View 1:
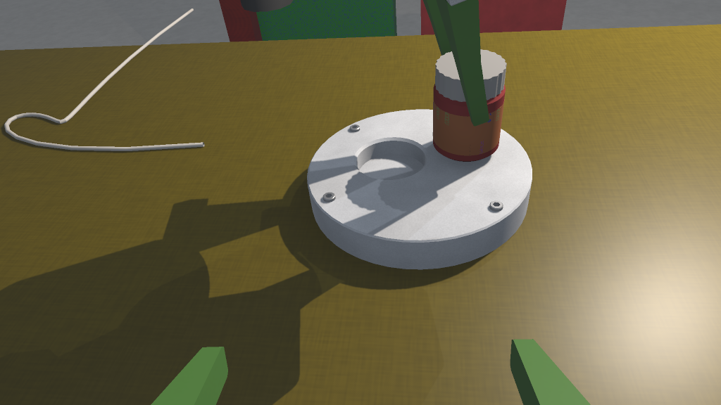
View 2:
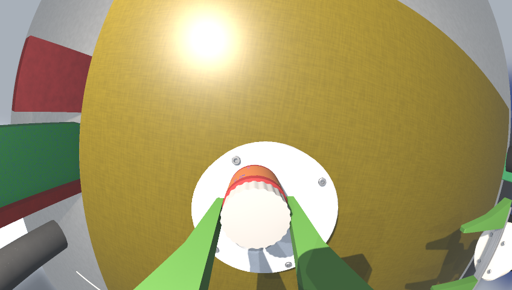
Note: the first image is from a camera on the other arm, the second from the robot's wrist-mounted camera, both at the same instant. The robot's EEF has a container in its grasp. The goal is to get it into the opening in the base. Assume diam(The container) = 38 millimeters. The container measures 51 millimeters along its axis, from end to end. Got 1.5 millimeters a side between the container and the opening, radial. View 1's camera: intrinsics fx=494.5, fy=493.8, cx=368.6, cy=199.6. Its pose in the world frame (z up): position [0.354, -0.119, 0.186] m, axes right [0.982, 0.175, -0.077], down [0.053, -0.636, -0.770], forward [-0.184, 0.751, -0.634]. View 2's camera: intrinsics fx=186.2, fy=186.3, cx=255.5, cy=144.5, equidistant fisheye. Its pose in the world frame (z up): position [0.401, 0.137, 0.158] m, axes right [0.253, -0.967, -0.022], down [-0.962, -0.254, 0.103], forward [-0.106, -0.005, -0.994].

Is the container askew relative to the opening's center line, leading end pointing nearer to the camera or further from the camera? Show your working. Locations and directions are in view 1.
If it were straight, the container would be seen about 57° from end-on
It's seen about 54° from end-on
Its tail end leans 57 - 54 = 3° nearer to the camera, so its leading end points further from the camera
So: Further
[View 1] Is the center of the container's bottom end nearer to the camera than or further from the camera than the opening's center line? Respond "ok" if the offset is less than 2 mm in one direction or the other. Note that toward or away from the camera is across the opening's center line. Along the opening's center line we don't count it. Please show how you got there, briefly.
View 1: leading end at [465, 144], opening at [390, 157]
View 2: leading end at [254, 188], opening at [254, 234]
Let g be the gap along the axis, d the offset away from view 1's camera, and s the offset to the right in view 1
s ≈ 43.6 mm
In view 1 it looks 5.0 mm out along the axis: 0.82 g + 0.57 d - 0.05 s = 5.0
In view 2 it looks -1.8 mm across the axis (right is positive): -0.99 d + 0.12 s = -1.8
Solving: g = 3.8 mm, d = 7.1 mm
So: Further
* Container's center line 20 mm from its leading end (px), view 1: [467, 114]
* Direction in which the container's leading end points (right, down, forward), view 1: [0.08, 0.74, 0.67]
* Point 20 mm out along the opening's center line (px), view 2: [253, 248]
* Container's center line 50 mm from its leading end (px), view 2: [255, 220]
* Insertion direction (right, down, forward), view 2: [0.02, -0.10, 0.99]
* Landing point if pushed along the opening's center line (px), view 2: [254, 186]
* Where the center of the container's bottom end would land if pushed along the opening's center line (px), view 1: [465, 149]
